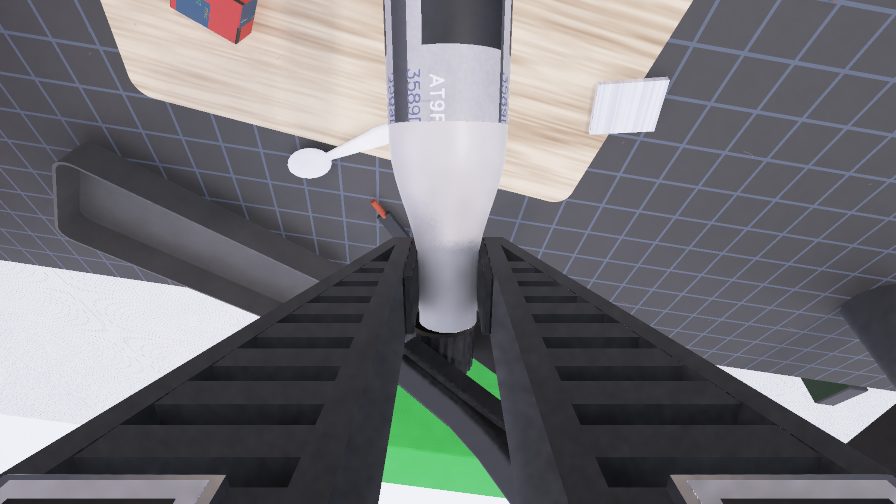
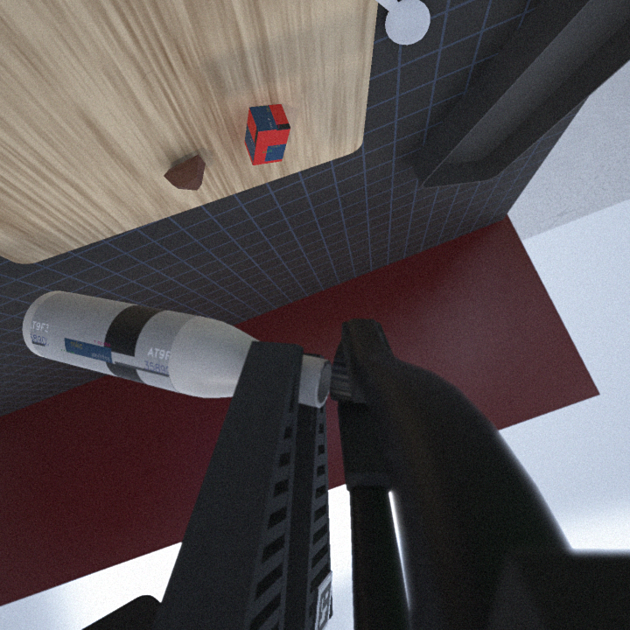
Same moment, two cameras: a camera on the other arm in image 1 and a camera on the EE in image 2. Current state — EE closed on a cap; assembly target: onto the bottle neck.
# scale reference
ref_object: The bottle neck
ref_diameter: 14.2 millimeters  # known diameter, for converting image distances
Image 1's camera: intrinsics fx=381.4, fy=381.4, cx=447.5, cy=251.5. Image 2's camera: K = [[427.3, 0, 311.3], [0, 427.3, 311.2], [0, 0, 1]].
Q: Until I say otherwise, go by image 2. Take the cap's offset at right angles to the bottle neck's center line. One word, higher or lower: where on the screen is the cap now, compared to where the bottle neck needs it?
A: higher
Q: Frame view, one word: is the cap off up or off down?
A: up
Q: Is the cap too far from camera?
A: Yes
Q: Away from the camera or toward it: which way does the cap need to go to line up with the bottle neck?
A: toward
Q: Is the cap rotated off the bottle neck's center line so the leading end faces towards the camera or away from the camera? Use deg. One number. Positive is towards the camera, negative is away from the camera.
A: 4
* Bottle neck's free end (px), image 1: [448, 320]
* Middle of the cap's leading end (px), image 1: [439, 320]
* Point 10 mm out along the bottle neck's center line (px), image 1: [448, 356]
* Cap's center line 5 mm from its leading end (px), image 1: [438, 337]
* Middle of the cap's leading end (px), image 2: [338, 368]
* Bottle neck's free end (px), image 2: [324, 383]
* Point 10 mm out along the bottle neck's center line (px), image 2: [357, 391]
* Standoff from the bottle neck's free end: 2.6 mm
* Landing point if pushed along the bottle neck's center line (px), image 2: [330, 366]
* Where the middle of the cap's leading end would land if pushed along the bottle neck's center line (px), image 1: [439, 311]
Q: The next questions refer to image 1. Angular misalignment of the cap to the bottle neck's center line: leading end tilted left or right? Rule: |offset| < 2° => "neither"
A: Right
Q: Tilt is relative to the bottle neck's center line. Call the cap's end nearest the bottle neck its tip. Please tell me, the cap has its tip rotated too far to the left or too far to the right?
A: Too far to the right.
